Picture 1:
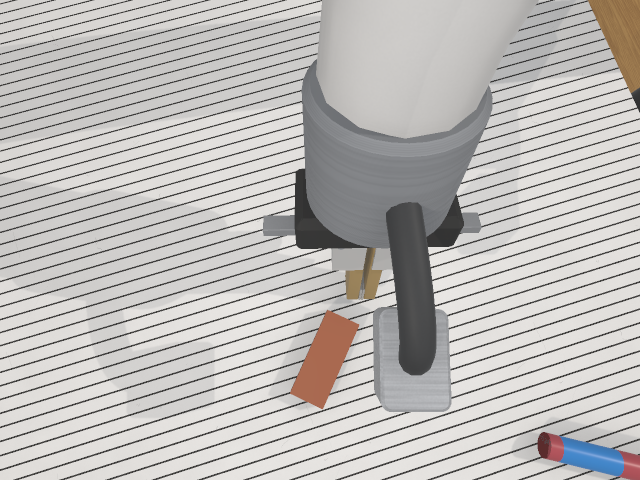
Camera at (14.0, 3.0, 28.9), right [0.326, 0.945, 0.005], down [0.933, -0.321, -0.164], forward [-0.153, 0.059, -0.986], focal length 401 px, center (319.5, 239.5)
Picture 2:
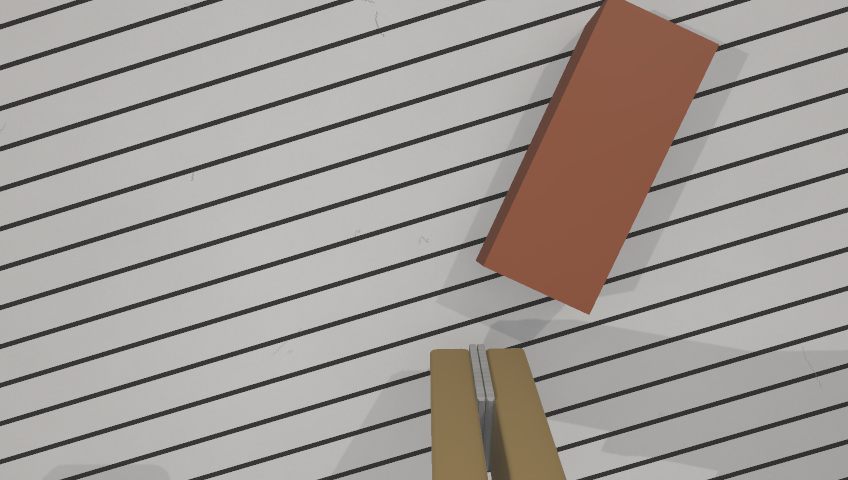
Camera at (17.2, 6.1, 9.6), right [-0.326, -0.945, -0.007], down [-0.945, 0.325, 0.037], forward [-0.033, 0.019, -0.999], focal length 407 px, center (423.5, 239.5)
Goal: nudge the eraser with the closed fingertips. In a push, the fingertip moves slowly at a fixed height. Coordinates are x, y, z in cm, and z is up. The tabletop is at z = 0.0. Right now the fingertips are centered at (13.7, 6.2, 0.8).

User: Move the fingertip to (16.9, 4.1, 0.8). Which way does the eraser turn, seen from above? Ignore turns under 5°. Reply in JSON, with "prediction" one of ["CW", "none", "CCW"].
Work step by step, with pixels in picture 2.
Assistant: The push goes from (474, 378) to (517, 207).
In picture 2, it goes mostly up.
The center of mass is at (587, 161).
The push's line passes left of the center of mass.
Pushing up, left of the center of mass, turns it clockwise.
Answer: {"prediction": "CW"}

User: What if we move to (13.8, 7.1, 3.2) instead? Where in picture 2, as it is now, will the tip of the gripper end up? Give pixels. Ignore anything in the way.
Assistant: (434, 451)
